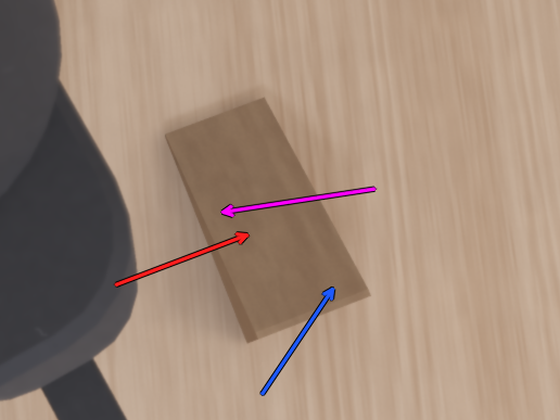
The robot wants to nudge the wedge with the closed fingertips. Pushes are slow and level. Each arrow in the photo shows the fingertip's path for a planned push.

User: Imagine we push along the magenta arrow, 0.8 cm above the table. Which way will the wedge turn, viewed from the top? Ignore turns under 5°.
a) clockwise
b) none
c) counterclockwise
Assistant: c
